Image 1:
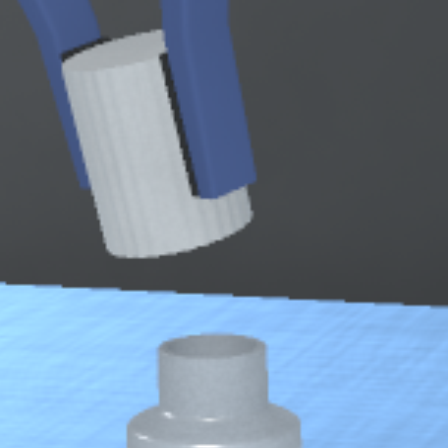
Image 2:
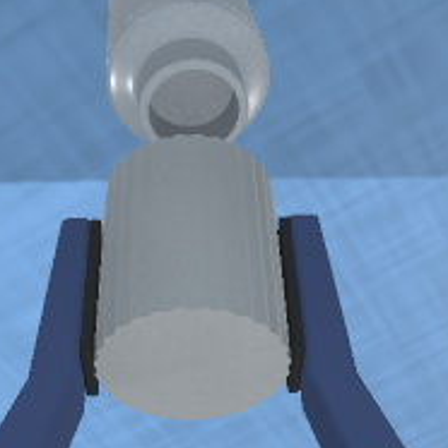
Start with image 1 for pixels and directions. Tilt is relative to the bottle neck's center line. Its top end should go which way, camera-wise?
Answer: Away from the camera.
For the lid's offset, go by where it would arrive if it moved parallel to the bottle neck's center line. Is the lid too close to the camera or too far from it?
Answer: Too close
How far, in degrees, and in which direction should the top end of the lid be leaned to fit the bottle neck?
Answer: 11.6° to the right
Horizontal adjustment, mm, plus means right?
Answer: 5 mm
